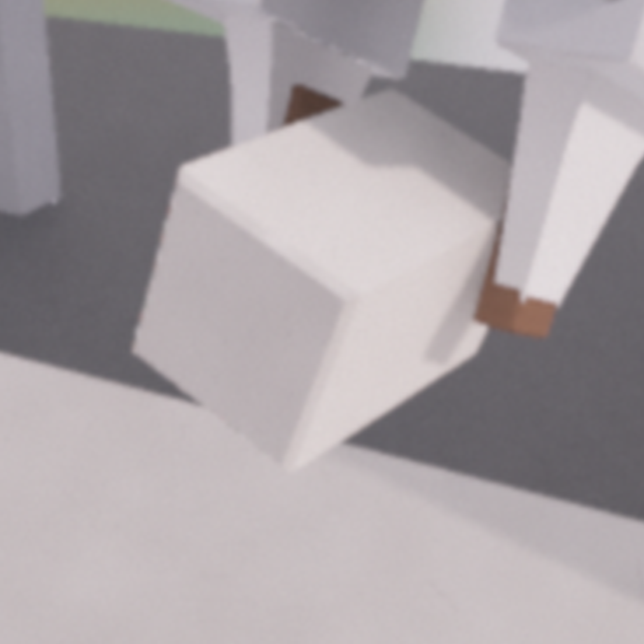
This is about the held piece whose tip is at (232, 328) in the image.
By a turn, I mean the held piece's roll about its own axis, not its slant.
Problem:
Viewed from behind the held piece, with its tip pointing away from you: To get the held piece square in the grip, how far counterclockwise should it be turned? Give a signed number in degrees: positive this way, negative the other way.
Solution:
-20

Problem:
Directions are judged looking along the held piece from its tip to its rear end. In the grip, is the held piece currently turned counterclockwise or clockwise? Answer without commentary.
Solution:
clockwise

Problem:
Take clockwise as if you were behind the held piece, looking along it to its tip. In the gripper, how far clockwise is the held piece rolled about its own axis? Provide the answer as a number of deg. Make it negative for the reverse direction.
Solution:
-20

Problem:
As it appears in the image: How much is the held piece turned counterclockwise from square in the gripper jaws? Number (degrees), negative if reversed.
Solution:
-20
